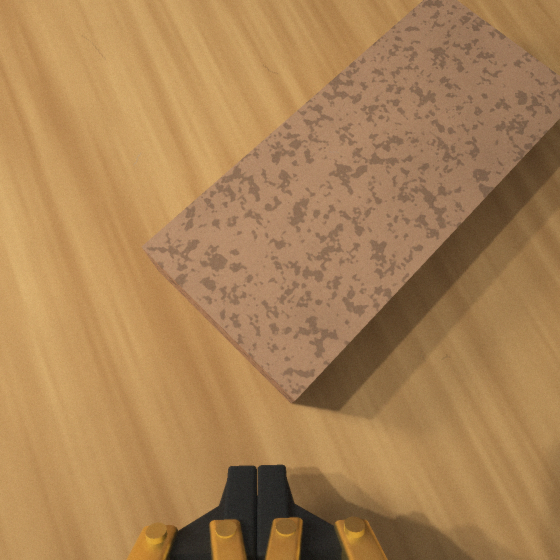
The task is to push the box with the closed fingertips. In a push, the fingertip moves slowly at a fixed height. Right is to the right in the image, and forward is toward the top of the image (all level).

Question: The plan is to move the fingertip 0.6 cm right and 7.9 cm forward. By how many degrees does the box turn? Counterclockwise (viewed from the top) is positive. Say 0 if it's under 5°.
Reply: -15

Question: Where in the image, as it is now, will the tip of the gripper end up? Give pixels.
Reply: [279, 214]

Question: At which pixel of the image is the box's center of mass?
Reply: [368, 182]
